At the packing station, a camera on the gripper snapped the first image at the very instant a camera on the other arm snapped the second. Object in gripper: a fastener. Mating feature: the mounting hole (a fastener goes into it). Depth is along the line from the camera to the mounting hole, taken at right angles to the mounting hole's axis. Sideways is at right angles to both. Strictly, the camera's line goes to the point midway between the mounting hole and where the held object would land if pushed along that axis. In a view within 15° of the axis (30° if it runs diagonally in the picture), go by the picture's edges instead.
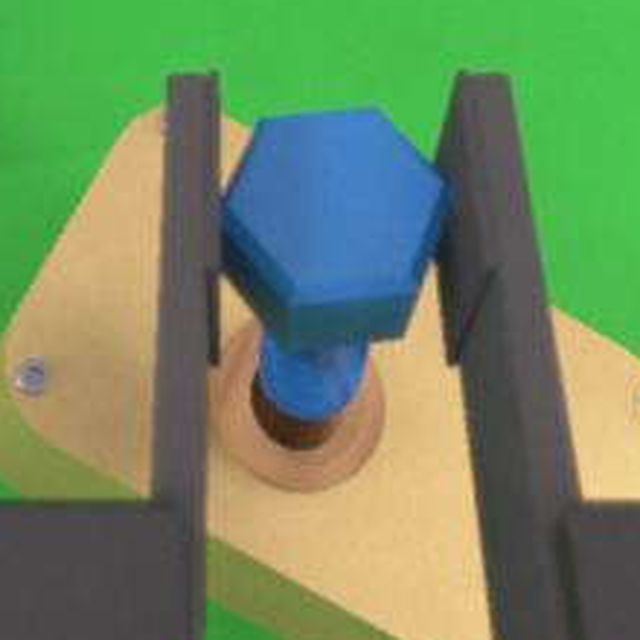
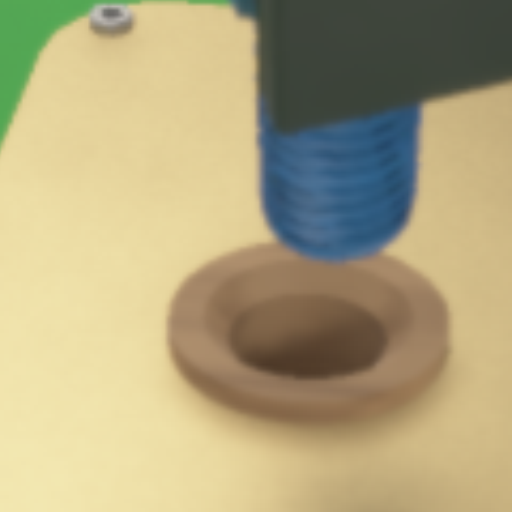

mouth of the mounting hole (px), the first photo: (303, 395)
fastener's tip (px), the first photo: (310, 370)
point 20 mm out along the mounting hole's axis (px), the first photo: (370, 356)
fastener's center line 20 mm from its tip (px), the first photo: (321, 295)
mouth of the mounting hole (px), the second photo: (308, 317)
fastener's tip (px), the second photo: (337, 202)
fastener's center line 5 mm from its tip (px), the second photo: (338, 158)
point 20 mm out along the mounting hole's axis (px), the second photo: (320, 90)
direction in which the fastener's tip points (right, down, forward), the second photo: [0.08, 0.42, 0.90]
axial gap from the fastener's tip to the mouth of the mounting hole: 13 mm
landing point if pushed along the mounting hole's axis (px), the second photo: (328, 347)
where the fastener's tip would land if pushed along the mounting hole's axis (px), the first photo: (270, 395)

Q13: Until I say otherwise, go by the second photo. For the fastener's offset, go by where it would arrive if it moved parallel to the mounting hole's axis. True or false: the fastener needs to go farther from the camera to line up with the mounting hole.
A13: True

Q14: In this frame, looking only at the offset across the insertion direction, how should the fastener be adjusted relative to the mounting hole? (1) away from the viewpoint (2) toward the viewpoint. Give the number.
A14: 1

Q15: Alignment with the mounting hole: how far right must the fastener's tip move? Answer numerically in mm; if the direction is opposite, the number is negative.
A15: -2

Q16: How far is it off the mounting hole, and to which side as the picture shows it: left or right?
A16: 2 mm to the right

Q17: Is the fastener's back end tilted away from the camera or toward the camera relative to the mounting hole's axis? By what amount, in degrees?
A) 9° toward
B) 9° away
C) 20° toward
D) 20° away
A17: C

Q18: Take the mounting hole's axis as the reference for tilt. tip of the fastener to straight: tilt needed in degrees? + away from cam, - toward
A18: -20°

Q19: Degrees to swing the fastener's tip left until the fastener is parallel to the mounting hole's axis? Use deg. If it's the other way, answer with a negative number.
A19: +2
